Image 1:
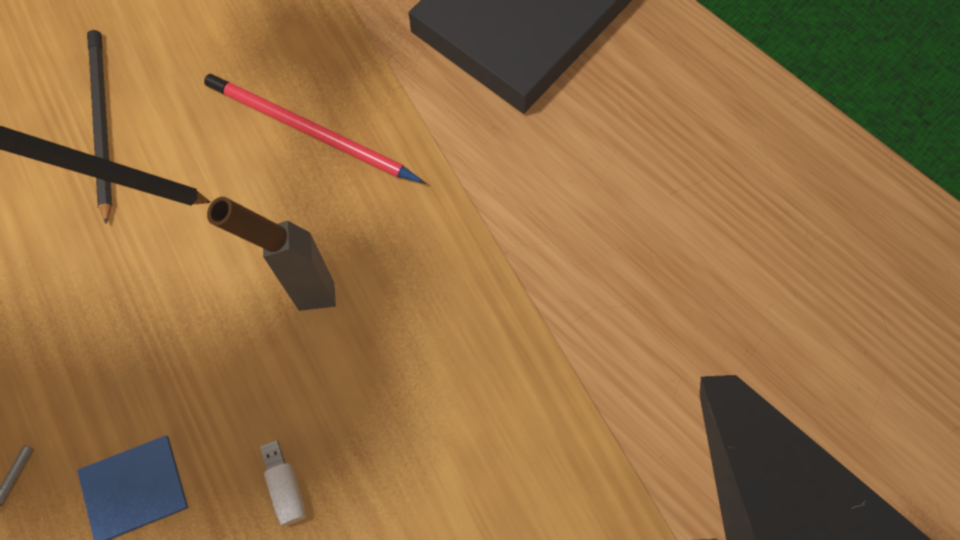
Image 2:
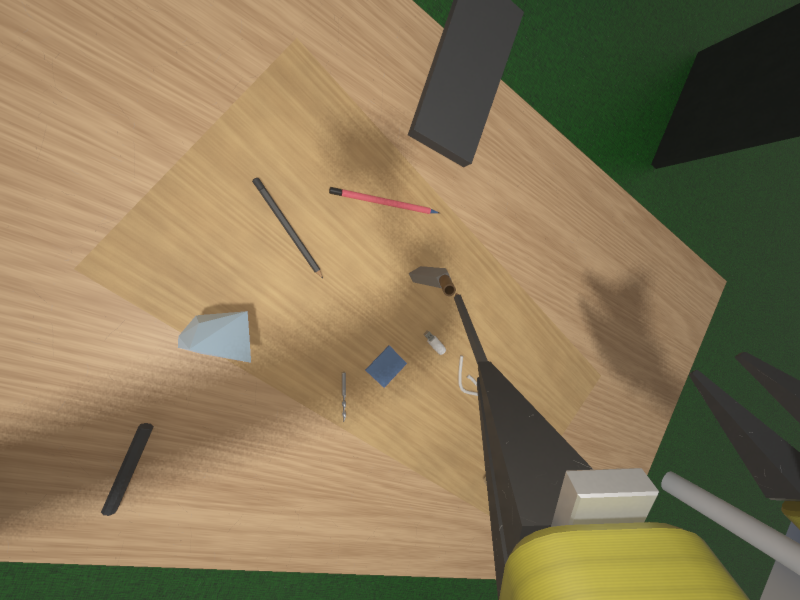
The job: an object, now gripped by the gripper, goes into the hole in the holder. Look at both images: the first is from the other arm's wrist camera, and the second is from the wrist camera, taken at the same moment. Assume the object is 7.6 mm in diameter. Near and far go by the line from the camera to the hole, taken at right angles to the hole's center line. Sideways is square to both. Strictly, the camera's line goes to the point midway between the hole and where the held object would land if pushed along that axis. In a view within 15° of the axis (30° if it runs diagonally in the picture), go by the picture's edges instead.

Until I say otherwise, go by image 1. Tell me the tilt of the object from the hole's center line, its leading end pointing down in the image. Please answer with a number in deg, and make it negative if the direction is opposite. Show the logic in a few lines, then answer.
Leading end at (209, 202)
50 mm back along its center line: (97, 167)
If it were straight, that would be at (102, 148)
The difference has a component of 19.4 px down in the image
At about 3.17 px/mm, that's 19.4 / 3.17 = 6.1 mm
Its back end leans asin(6.1 / 50) = 7° that way, so its leading end points up in the image
Answer: -7

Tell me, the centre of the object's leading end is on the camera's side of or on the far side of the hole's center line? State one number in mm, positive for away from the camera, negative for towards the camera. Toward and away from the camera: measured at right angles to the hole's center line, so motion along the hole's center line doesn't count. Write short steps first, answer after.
Image 1: leading end at (209, 202), hole at (219, 210)
Image 2: leading end at (456, 293), hole at (449, 290)
Let g be the gap along the axis, d the offset away from image 1's camera, and s the offset downward in image 1
s ≈ -1.4 mm
In image 1 it looks 4.4 mm out along the axis: 0.72 g + 0.7 d = 4.4
In image 2 it looks 4.8 mm out along the axis: 0.33 g - 0.59 d + 0.74 s = 4.8
Solving: g = 10.2 mm, d = -4.2 mm
Answer: -4.2
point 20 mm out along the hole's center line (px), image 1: (181, 192)
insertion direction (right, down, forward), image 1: [0.40, 0.27, 0.87]
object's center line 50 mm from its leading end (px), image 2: (467, 321)
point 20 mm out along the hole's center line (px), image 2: (452, 297)
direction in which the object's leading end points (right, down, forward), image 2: [0.00, -0.44, 0.90]
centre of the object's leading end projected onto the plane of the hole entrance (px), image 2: (454, 289)
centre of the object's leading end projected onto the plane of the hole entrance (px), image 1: (228, 211)

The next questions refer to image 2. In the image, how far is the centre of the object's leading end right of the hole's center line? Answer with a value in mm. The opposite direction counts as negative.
4.1
